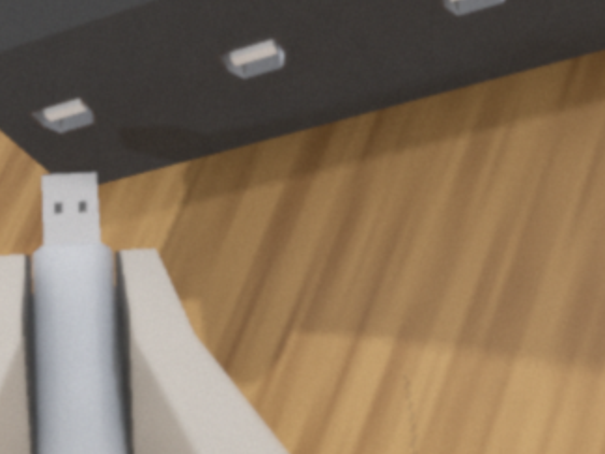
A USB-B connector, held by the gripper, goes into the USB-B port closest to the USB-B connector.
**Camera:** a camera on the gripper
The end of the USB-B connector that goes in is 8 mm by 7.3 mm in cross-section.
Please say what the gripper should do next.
Roll the USB-B connector 25° counterclockwise, as seen from its tail end. Then guide it straight in.

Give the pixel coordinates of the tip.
(69, 184)

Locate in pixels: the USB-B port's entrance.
(65, 117)

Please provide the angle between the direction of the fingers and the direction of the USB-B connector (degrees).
42°

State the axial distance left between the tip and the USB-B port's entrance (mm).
12 mm

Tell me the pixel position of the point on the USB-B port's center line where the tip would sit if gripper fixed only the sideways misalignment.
(69, 184)

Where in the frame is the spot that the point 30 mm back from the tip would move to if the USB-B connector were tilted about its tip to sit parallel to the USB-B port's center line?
(80, 381)

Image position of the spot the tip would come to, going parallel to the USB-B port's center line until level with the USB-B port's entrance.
(65, 117)
